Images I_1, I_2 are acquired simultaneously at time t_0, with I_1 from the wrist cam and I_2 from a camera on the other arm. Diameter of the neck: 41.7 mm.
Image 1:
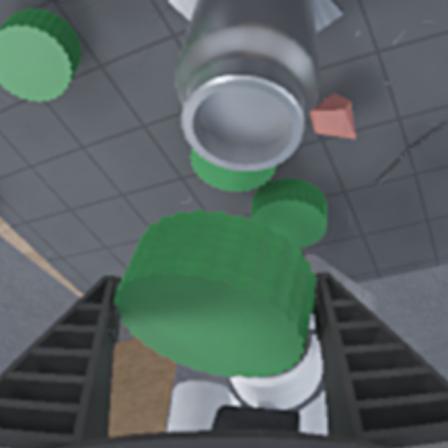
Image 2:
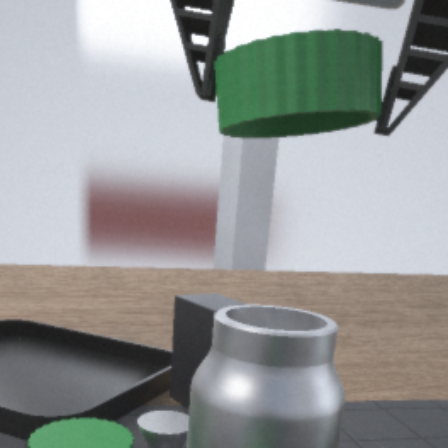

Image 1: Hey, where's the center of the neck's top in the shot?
(242,128)
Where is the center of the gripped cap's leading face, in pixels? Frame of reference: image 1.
(225,273)
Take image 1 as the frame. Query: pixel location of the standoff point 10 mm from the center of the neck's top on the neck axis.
(240,148)
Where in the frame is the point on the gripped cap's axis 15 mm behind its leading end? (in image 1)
(210,321)
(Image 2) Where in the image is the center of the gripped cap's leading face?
(298,125)
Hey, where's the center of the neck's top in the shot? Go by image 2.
(276,317)
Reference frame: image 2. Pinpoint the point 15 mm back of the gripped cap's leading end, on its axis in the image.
(297,69)
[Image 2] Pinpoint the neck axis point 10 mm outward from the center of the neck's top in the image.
(279,288)
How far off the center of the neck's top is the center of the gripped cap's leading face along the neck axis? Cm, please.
5.9 cm
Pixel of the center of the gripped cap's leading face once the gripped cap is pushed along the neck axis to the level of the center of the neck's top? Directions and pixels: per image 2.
(276,317)
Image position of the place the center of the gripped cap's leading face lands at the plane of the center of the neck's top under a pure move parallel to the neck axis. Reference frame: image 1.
(242,127)
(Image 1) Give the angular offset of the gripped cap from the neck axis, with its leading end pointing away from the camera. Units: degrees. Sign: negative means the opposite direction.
0
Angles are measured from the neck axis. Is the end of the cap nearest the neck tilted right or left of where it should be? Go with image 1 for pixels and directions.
right
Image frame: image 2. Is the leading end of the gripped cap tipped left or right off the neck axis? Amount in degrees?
Right, 9°
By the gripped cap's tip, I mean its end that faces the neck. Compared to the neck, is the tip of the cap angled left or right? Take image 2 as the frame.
Right.
